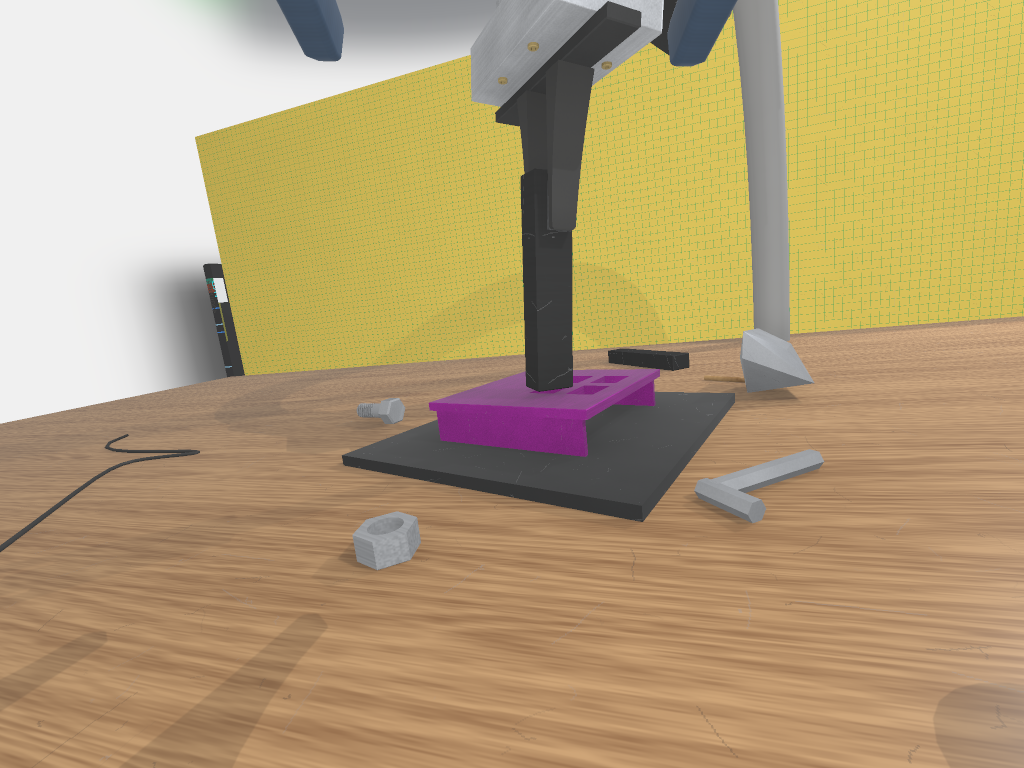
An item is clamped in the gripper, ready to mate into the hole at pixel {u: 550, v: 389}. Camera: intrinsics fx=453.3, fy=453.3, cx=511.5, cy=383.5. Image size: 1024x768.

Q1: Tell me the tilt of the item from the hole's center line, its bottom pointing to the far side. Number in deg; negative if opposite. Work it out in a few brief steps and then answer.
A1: If it were straight, the item would be seen about 79° from end-on
It's seen about 77° from end-on
Its top leans 79 - 77 = 2° to the near side, so its bottom points to the far side
Final answer: +2
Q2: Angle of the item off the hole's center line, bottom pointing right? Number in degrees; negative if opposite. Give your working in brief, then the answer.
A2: Bottom at (549,387)
50 mm back along its center line: (547,296)
If it were straight, that would be at (540,296)
The difference has a component of 7.3 px right
At about 1.87 px/mm, that's 7.3 / 1.87 = 3.9 mm
Its top leans asin(3.9 / 50) = 4° that way, so its bottom points left
Final answer: -4
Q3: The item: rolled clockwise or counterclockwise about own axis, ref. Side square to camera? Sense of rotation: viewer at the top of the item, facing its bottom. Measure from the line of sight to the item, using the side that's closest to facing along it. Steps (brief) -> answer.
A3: Across its bottom, its midline runs from (533,389) to (564,385)
Square to the camera, that would run from (531,387) to (567,386)
So it's rolled about 29° counterclockwise
Final answer: Counterclockwise
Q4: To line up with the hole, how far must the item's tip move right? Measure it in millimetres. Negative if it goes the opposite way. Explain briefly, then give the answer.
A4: Bottom at (549,387), hole at (550,389)
Gap along the axis ≈ 3.9 mm
Pushed straight in, it lands at (549,394)
Its miss has a component of 1.2 px left
Scale that way ≈ 1.75 px/mm
Offset = 1.2 / 1.75 = 0.7 mm
Final answer: +0.7
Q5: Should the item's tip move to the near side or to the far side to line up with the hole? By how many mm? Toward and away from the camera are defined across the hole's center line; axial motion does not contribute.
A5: Hard to tell from this view: somewhere between 10.0 mm to the far side and 23.0 mm to the far side. A closer look or another angle would help.
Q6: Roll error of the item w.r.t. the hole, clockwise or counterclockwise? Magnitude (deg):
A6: 31 degrees clockwise
